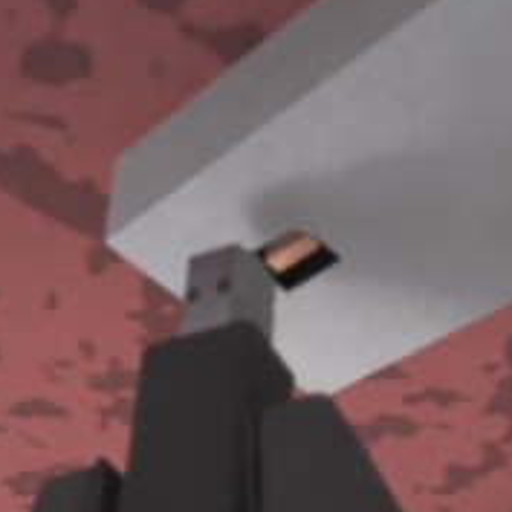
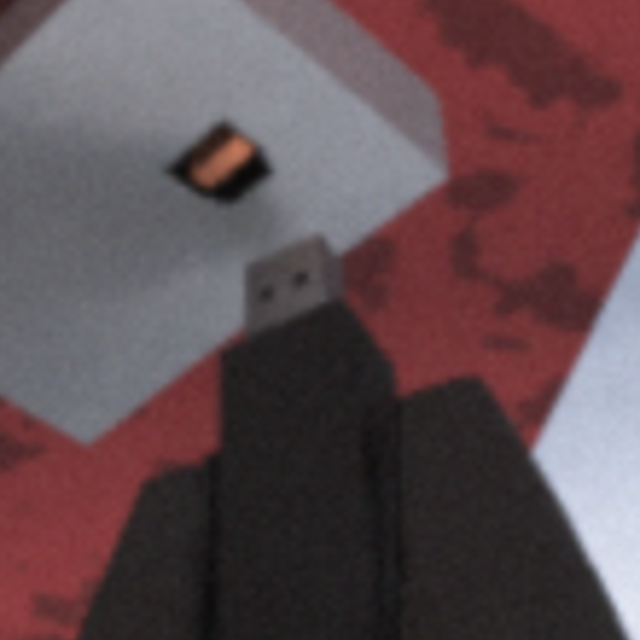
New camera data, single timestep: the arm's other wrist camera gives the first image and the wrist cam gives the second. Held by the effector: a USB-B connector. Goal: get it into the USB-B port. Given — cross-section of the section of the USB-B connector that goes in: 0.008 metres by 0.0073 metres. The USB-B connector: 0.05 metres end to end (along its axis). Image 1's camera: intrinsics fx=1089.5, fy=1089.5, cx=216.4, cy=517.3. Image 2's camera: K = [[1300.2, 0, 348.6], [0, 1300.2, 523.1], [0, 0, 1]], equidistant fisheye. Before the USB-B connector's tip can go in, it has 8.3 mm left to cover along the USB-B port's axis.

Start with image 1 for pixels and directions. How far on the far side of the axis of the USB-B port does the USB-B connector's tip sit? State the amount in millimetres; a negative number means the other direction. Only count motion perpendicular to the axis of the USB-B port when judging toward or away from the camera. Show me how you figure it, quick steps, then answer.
Image 1: tip at (228, 270), USB-B port at (293, 258)
Image 2: tip at (300, 273), USB-B port at (222, 167)
Let g be the gap along the axis, d the offset away from image 1's camera, and s the offset to the right in image 1
s ≈ -7.1 mm
In image 1 it looks 1.2 mm out along the axis: 0.71 g + 0.7 d + 0.03 s = 1.2
In image 2 it looks 9.5 mm out along the axis: 0.61 g - 0.79 d + 0.1 s = 9.5
Solving: g = 8.4 mm, d = -6.5 mm
So: -6.5

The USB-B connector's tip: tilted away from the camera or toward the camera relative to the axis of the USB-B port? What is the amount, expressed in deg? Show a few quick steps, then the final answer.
Tip at (228, 270)
20 mm back along its center line: (212, 427)
If it were straight, that would be at (220, 421)
The difference has a component of 5.8 px away from the camera
At about 6.11 px/mm, that's 5.8 / 6.11 = 0.9 mm
Its rear end leans asin(0.9 / 20) = 3° that way, so its tip points toward the camera
So: toward, 3°

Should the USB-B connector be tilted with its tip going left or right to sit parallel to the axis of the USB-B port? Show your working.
Tip at (228, 270)
20 mm back along its center line: (212, 427)
If it were straight, that would be at (220, 421)
The difference has a component of 8.0 px left
At about 10.28 px/mm, that's 8.0 / 10.28 = 0.8 mm
Its rear end leans asin(0.8 / 20) = 2° that way, so its tip points right
So: left

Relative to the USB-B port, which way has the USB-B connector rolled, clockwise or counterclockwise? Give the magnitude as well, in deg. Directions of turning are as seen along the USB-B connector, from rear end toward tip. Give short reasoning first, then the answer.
Across its tip, its midline runs from (195, 279) to (262, 260)
Matched to the USB-B port, that would run from (201, 285) to (256, 253)
So it's rolled about 16° clockwise
So: clockwise, 16°
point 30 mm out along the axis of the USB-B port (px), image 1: (291, 475)
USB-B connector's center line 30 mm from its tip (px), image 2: (318, 518)
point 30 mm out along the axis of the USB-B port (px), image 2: (209, 400)
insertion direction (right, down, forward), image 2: [-0.03, -0.80, 0.60]
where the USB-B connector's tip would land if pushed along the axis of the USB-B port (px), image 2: (300, 216)
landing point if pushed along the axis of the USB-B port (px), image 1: (231, 214)

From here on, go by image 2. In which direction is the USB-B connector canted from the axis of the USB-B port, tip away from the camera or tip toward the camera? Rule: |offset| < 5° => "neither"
neither
